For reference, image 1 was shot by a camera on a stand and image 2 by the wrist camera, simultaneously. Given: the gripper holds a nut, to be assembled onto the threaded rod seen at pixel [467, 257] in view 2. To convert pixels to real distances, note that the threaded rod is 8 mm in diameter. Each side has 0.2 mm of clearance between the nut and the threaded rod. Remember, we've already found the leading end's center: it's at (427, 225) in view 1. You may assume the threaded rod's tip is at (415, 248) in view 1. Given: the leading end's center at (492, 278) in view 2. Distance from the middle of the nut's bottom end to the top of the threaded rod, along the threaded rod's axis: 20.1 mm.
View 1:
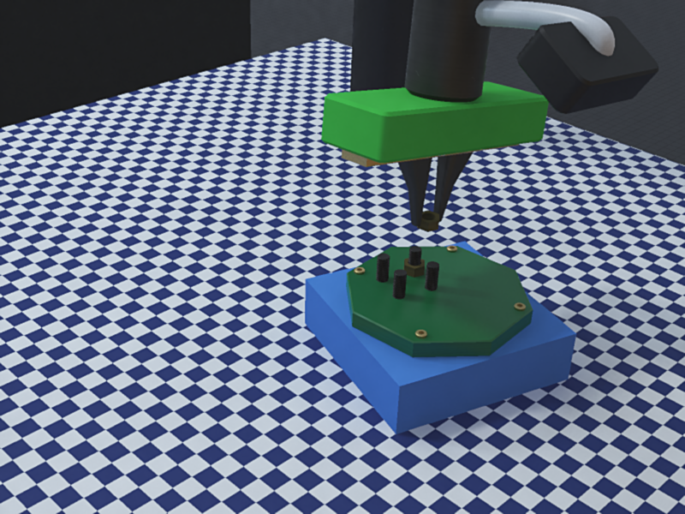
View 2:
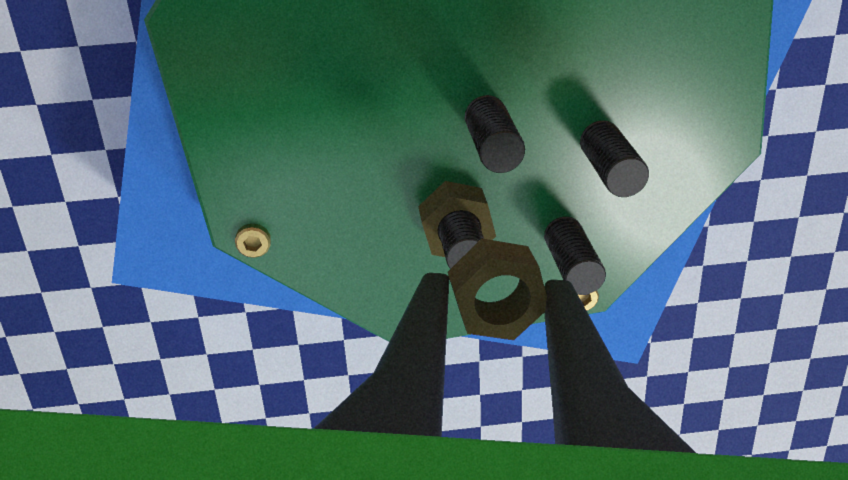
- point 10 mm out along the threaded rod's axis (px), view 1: (416, 234)
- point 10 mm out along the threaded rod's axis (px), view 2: (476, 288)
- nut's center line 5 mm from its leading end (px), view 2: (500, 294)
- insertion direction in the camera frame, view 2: [-0.10, -0.50, 0.86]
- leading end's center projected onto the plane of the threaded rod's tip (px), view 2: (472, 215)
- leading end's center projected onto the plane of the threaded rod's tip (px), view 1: (425, 254)

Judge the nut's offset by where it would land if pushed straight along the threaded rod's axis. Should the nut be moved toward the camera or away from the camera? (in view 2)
away from the camera

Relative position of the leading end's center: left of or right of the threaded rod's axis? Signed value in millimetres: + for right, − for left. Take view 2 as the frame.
3.0

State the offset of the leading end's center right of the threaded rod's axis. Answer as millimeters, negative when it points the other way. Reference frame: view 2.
3.0

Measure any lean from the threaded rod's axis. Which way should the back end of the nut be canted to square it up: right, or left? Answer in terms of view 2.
It should be canted left.

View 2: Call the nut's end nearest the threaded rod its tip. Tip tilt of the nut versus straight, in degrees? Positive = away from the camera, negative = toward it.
+3°

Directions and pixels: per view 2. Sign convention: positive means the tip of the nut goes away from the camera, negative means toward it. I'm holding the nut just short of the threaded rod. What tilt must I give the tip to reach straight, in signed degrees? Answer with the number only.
-3

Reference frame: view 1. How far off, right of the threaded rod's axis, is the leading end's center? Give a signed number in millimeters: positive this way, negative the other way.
6.1

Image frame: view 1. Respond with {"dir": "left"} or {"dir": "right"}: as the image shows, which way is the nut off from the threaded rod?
{"dir": "right"}
